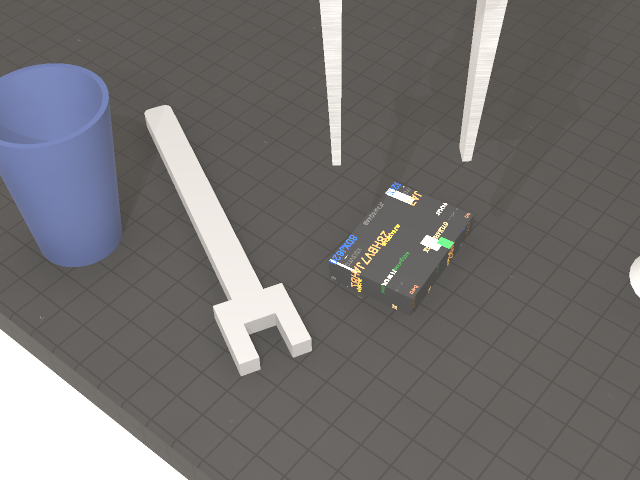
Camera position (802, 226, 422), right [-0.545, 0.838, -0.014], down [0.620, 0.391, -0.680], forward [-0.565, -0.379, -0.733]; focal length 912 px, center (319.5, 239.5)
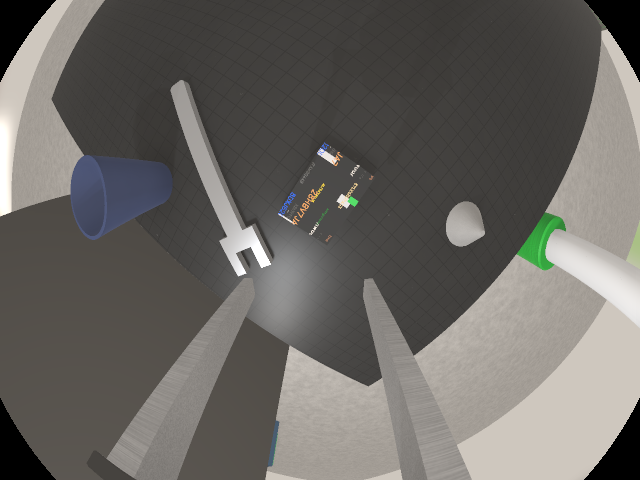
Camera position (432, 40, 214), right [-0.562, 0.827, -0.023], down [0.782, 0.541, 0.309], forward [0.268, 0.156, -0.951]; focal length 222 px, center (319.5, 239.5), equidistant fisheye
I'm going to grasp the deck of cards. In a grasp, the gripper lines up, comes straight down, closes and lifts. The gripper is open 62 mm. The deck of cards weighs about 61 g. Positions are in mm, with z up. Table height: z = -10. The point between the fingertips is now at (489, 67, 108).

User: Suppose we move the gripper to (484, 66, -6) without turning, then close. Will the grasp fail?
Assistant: Yes
